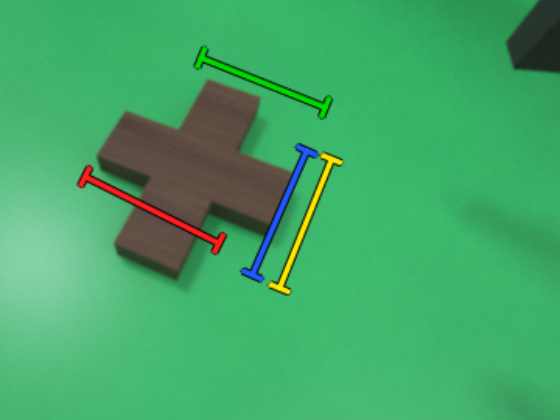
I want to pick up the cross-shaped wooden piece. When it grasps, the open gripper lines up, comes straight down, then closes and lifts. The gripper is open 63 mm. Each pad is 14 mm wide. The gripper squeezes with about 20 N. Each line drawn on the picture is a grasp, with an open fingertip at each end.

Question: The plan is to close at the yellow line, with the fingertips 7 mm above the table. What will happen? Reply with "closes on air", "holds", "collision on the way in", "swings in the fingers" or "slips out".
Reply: closes on air
